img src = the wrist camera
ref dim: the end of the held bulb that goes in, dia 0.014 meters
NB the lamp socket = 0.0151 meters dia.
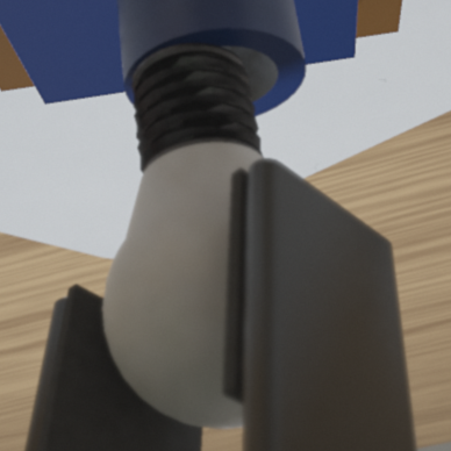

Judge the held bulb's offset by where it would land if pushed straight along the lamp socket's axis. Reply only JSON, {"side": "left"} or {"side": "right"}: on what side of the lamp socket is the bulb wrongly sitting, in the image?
{"side": "left"}
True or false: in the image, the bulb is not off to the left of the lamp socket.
False
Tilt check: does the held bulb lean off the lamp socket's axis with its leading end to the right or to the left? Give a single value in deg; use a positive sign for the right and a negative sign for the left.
-1
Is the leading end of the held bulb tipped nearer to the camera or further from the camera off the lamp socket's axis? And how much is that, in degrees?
further, 5°
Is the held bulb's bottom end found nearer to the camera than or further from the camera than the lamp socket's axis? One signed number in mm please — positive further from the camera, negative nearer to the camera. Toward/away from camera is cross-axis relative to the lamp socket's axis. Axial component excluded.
-2.9
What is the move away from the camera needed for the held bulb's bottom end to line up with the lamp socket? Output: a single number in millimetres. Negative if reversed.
2.9
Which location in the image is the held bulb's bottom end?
(189, 77)
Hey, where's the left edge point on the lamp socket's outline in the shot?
(154, 89)
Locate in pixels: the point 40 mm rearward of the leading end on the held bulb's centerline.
(239, 407)
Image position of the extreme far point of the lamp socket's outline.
(219, 111)
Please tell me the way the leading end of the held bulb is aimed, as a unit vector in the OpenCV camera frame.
[-0.18, -0.84, 0.51]
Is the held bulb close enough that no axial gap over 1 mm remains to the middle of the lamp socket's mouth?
yes
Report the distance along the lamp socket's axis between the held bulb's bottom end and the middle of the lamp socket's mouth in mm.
0.7 mm
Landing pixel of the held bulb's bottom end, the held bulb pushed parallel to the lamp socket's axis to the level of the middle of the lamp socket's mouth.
(188, 71)
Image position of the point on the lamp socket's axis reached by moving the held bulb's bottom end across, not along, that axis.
(217, 86)
